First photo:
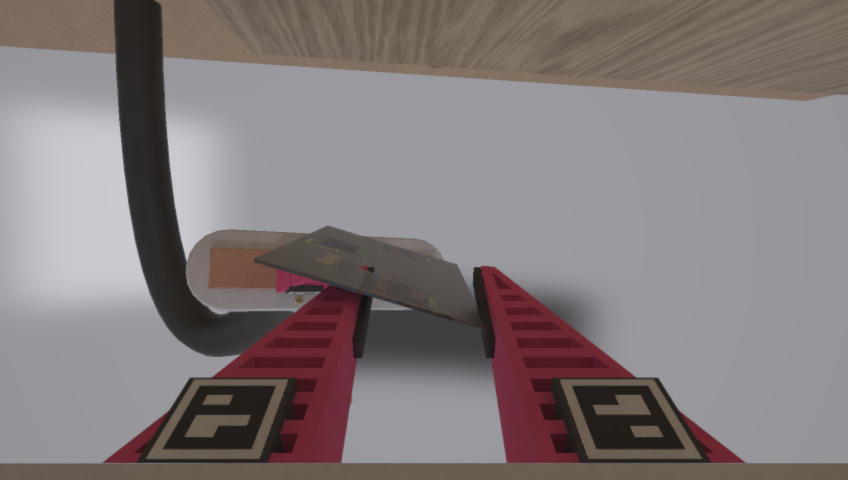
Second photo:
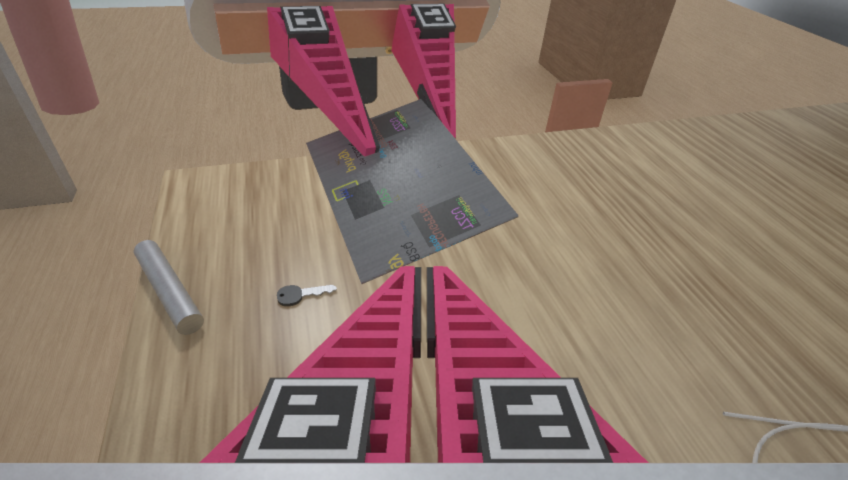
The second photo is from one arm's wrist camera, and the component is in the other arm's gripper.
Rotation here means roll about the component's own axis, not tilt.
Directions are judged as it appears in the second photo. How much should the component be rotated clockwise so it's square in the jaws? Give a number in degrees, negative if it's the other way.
17

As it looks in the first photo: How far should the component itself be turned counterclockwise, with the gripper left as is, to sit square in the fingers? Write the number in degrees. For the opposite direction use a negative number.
17

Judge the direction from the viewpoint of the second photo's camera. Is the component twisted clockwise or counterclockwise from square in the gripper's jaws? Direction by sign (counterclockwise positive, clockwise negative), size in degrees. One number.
17

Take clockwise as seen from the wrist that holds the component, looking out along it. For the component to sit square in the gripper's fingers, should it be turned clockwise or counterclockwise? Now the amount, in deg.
17° counterclockwise
